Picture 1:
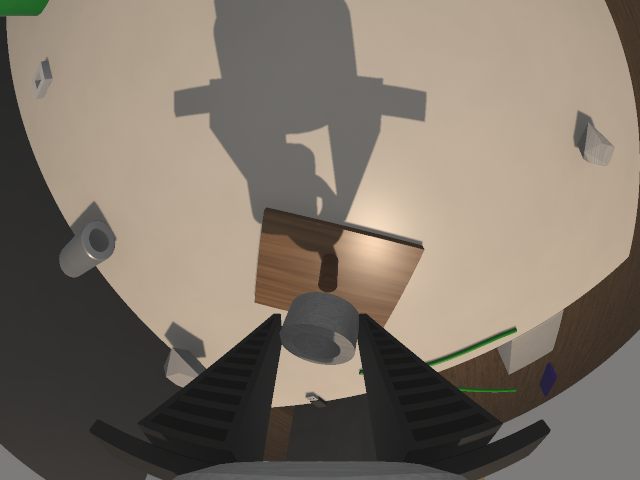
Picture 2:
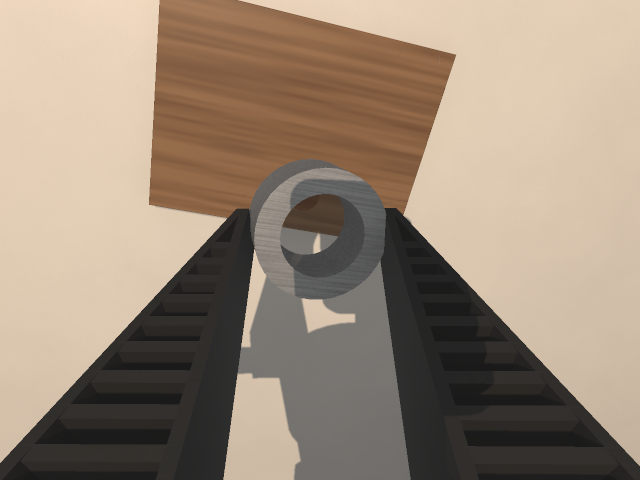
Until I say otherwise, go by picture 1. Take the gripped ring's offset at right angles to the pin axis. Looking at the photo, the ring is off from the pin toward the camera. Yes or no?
No
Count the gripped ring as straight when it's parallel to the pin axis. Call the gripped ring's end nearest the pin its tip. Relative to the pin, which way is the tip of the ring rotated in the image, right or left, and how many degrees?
Right, 8 degrees
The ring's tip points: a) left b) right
b
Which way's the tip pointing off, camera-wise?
Toward the camera.
